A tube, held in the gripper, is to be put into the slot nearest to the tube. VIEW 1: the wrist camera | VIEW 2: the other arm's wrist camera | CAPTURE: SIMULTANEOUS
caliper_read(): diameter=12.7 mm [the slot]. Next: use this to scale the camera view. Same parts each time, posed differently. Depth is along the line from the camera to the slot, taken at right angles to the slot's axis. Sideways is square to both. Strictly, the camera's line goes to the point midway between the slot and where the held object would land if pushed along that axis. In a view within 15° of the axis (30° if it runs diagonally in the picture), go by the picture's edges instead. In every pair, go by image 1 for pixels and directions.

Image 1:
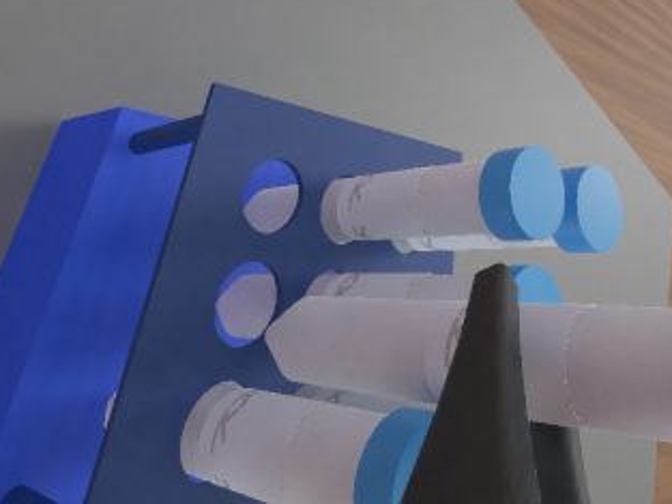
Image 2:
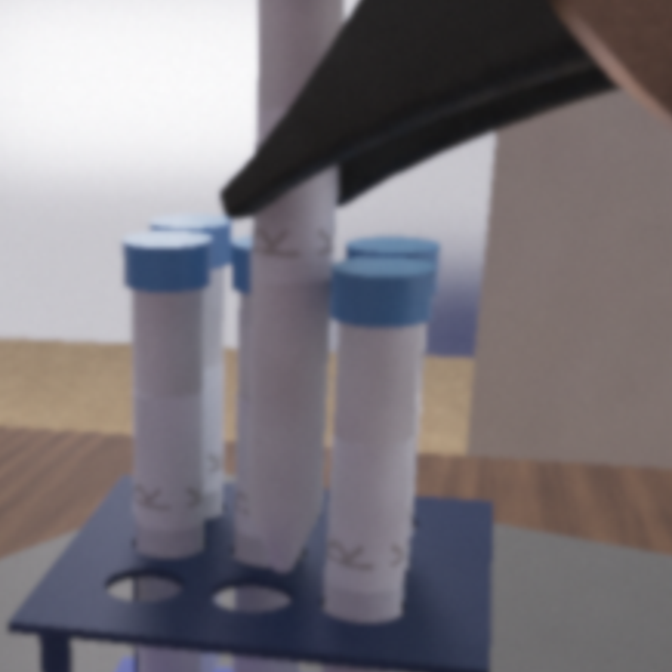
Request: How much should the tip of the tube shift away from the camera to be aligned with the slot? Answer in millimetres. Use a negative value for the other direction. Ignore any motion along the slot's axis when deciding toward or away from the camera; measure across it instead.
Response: -4.0
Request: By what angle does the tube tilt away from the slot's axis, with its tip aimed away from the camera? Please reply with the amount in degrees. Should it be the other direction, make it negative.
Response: 0
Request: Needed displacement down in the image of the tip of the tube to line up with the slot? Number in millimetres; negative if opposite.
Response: -4.2
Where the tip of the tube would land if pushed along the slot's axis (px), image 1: [262, 333]

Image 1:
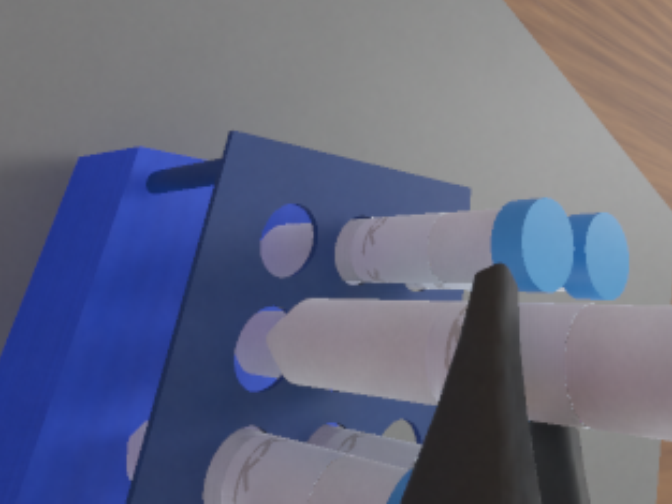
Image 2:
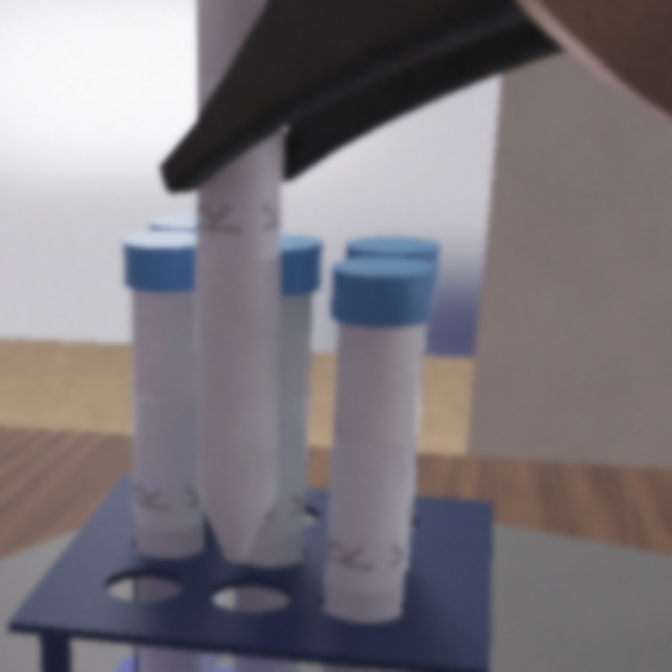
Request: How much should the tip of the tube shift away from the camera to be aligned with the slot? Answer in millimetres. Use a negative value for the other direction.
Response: +4.0
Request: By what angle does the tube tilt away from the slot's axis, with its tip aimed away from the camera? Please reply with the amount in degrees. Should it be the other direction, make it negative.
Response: 0
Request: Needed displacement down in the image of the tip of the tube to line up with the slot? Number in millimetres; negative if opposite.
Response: +1.6
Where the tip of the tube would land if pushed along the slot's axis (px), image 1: [250, 335]
